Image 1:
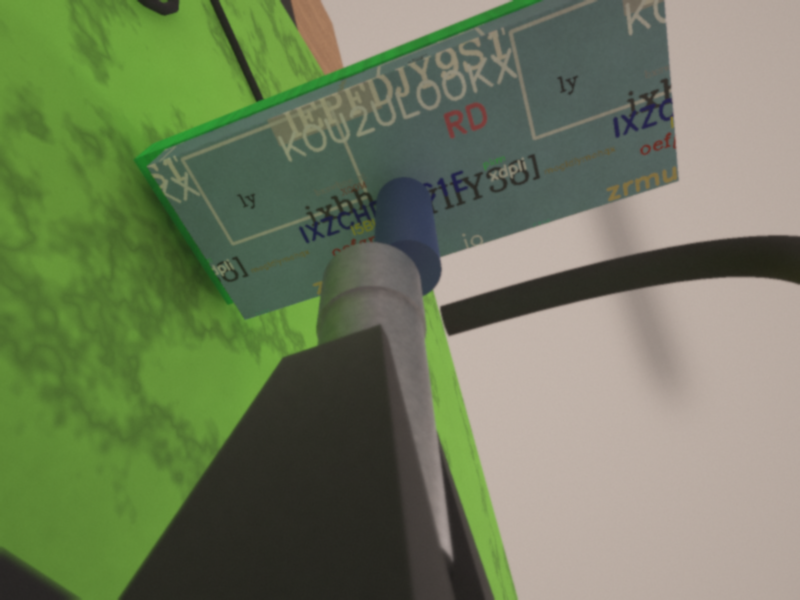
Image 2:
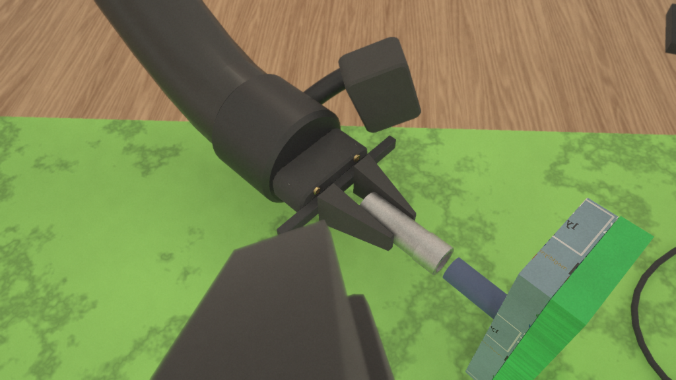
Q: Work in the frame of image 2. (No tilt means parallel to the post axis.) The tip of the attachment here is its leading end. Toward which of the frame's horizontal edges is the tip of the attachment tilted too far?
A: Toward the top edge

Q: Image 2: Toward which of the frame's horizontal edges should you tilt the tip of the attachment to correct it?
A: Toward the bottom edge

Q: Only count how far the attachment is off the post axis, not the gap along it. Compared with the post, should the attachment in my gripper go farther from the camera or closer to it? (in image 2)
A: It should go closer to the camera.

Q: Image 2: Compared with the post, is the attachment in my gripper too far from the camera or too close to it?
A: It's too far from the camera.

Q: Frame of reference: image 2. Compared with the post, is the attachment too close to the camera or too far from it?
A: Too far

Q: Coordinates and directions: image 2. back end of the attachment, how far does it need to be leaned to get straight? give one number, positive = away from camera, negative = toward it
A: +1.9°

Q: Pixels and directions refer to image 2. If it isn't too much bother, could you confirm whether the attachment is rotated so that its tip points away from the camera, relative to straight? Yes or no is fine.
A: Yes
